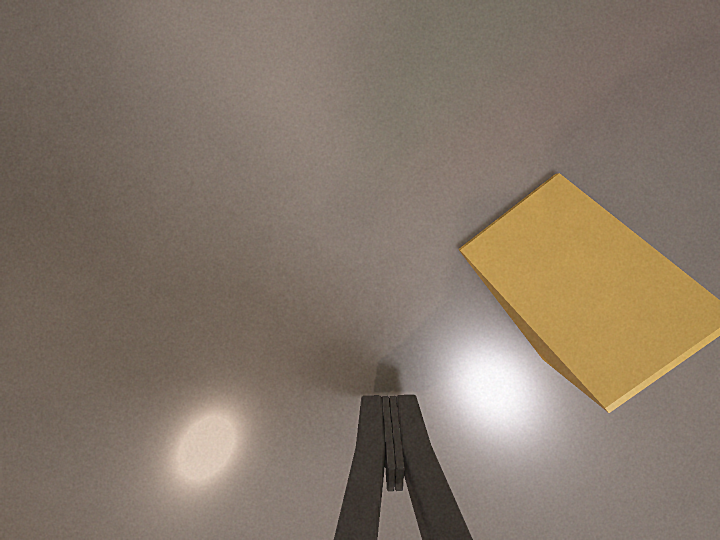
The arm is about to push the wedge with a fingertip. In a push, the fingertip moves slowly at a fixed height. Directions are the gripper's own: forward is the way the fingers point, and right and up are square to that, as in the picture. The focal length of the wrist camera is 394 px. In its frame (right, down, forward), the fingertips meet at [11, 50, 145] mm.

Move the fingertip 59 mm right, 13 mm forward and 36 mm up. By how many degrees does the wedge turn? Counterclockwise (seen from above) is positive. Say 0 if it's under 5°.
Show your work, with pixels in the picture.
The push goes from [388, 406] to [555, 303].
In the picture, it goes mostly right.
The center of mass is at [581, 294]. Projected to the push's height, it's at [575, 292].
The push's line passes through the center of mass.
Pushing right, through the center of mass, slides it with almost no turn.
Answer: 0

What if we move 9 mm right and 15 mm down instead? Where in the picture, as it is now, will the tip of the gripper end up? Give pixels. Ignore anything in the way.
[411, 434]
